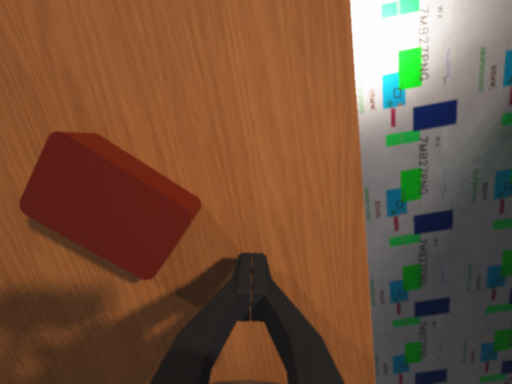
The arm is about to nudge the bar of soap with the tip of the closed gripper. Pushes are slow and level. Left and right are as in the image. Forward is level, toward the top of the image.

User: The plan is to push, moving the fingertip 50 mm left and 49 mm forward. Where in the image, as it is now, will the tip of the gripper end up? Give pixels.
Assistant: (167, 191)

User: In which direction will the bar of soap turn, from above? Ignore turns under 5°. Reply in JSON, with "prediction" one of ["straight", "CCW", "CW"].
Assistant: {"prediction": "CCW"}
